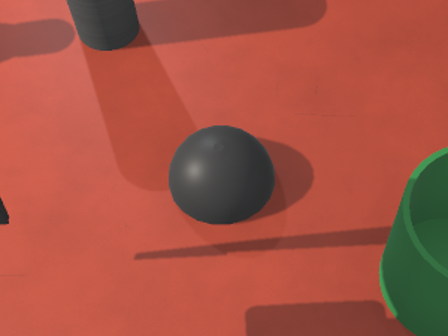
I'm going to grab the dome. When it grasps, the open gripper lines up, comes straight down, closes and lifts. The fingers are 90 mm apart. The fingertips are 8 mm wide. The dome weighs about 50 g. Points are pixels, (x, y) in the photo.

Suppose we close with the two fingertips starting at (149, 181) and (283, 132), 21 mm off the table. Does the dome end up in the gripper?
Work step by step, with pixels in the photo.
Way in: clear.
The fingers overlap it by 14 mm from their tips.
They meet a corner or a slope.
That's too steep for friction to hold.
Answer: No.
